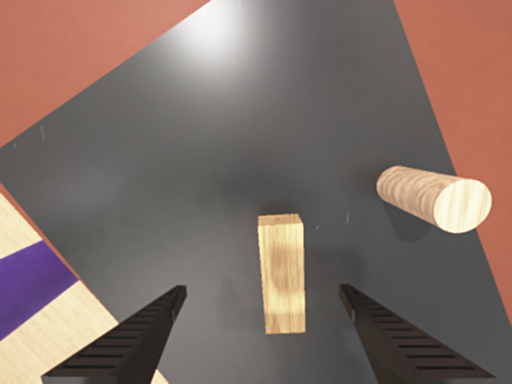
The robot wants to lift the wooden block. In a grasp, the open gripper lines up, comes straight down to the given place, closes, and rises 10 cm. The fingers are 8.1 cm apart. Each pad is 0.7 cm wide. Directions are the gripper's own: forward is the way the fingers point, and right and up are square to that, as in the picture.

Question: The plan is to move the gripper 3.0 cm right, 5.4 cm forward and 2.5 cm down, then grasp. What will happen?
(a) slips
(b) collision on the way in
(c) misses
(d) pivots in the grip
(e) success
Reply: e

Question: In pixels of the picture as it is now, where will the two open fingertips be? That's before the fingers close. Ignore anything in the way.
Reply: [249, 271] and [351, 271]

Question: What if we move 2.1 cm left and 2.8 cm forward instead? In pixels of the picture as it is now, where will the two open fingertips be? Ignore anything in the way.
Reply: [169, 262] and [291, 261]

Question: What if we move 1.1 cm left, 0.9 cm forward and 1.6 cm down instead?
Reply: [175, 303] and [311, 302]

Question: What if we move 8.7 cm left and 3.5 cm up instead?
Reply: [11, 231] and [168, 229]

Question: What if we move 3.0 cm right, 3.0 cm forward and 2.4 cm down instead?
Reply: [247, 290] and [364, 289]
